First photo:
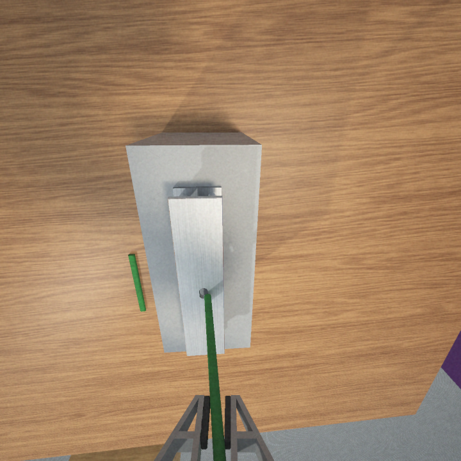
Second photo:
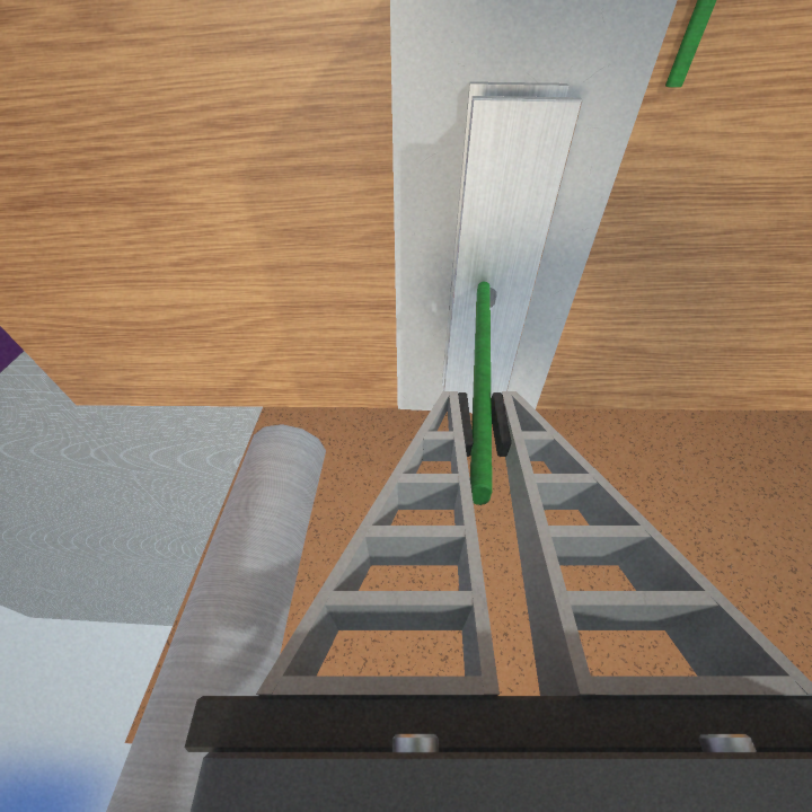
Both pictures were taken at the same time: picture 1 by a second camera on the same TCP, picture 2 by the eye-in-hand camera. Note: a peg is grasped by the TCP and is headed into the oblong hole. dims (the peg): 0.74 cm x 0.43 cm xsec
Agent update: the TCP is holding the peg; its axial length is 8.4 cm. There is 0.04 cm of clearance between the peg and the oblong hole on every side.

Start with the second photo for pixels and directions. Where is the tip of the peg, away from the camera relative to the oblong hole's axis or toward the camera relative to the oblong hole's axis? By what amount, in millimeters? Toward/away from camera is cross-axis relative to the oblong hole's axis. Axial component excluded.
Toward, 3.7 mm

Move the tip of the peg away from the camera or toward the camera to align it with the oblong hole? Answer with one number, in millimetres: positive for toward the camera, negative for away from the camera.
-3.7

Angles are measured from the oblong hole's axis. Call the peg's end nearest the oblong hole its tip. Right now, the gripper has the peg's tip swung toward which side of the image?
Right

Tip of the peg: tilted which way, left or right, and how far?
3° to the right

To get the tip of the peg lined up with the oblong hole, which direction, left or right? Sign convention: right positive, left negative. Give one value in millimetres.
1.5

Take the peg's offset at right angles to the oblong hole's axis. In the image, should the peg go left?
No

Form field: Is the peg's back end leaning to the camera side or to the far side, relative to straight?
The back end leans 3° to the camera side.

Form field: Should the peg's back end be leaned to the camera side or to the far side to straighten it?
The back end should be leaned 3° to the far side.

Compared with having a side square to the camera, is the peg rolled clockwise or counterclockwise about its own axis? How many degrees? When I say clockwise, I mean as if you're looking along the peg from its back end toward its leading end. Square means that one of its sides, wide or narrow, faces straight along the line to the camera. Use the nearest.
Clockwise, 7°

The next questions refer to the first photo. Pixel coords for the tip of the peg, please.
x=207, y=297

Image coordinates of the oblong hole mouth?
x=203, y=293

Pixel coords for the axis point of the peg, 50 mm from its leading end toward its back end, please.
x=213, y=381

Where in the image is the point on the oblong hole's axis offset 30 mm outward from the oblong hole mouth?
x=201, y=334

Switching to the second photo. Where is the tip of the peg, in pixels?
x=483, y=290

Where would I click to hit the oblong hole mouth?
x=488, y=298

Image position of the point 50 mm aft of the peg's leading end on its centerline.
x=481, y=385

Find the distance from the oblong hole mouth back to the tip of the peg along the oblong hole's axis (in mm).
0.4 mm

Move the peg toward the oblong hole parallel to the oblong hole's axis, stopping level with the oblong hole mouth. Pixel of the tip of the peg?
x=483, y=290

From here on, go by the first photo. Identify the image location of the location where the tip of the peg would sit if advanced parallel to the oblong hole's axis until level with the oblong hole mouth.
x=207, y=297
